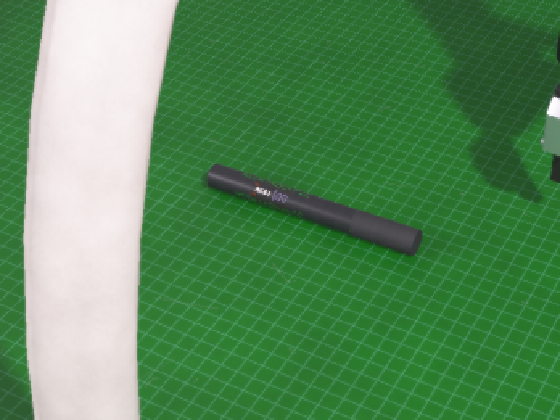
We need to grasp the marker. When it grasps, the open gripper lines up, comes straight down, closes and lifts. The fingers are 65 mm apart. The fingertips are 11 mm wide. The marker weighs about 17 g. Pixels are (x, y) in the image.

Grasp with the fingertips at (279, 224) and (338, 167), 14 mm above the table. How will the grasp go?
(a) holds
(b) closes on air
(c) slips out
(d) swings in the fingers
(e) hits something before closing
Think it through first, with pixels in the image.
Way in: clear.
The fingers overlap it by 2 mm from their tips.
They meet a corner or a slope.
That's too steep for friction to hold.
Answer: c
